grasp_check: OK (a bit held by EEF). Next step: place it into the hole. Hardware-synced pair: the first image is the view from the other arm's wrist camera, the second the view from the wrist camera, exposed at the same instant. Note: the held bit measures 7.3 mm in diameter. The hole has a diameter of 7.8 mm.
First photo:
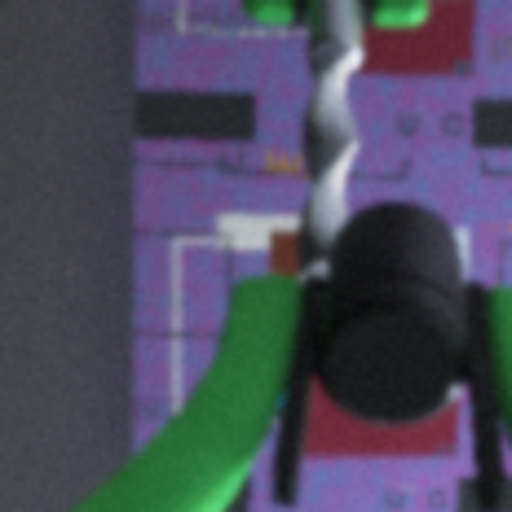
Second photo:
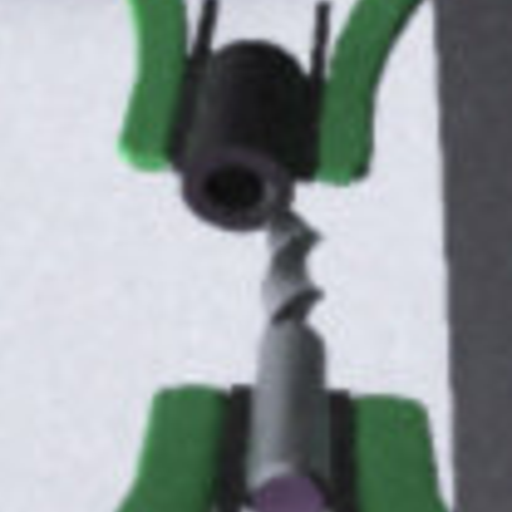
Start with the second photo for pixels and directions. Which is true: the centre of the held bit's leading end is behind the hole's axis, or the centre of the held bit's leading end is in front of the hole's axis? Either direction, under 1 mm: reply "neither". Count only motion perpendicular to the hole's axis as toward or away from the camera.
Behind

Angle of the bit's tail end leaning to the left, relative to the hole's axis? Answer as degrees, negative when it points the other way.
-1

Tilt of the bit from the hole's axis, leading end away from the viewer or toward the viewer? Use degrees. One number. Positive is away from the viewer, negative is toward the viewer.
24
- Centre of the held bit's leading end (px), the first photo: (326, 270)
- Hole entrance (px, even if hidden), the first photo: (395, 260)
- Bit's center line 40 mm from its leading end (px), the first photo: (332, 45)
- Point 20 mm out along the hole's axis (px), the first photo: (397, 192)
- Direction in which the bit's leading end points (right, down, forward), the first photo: [0.01, 0.61, -0.80]
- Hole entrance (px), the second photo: (236, 191)
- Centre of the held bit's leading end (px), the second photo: (294, 226)
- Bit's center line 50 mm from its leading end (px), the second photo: (289, 407)
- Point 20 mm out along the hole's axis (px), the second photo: (218, 306)
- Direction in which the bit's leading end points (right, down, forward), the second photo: [0.02, -0.25, 0.97]
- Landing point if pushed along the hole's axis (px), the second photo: (296, 212)
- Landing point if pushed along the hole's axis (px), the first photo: (325, 280)

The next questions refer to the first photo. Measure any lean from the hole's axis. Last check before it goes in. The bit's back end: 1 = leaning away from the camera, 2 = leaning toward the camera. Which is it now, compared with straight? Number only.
2

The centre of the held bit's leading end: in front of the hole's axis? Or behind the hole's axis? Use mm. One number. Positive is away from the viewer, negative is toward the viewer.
3.2

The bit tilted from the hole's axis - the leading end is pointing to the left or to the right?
Right

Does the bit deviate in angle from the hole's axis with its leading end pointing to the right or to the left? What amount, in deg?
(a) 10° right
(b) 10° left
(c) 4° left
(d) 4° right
d

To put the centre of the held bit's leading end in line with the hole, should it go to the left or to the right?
Right

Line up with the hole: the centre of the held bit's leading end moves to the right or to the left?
Right
